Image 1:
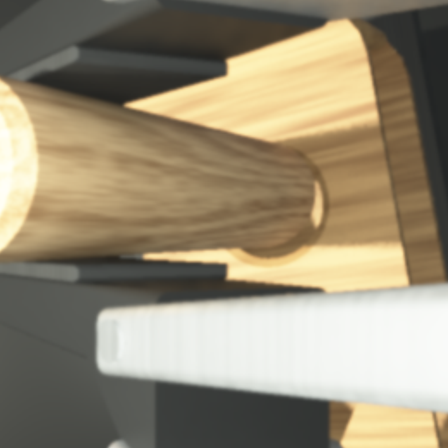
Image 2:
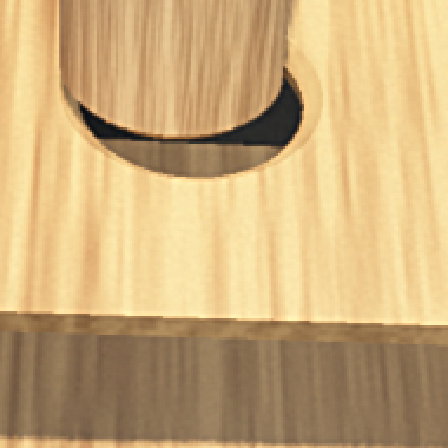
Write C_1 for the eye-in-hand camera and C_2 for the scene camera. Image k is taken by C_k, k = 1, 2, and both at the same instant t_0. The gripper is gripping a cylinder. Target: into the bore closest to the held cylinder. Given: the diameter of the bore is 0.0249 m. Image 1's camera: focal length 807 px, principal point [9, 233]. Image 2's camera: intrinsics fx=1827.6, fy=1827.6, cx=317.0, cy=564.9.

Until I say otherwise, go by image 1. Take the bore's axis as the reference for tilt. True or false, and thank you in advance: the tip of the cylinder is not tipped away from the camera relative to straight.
False
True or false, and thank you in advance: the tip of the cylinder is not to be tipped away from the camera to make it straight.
True
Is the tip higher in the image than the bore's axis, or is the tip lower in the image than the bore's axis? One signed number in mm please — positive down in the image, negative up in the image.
-2
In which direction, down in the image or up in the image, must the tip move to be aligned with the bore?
down
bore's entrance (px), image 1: [265, 205]
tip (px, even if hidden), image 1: [264, 194]
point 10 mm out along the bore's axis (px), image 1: [247, 204]
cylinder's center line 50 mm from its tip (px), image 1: [168, 186]
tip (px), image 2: [170, 81]
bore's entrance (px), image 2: [192, 90]
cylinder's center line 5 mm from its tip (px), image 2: [172, 42]
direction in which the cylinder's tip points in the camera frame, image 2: [-0.11, 0.63, 0.77]
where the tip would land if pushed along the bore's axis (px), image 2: [170, 86]
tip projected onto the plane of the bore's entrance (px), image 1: [265, 194]
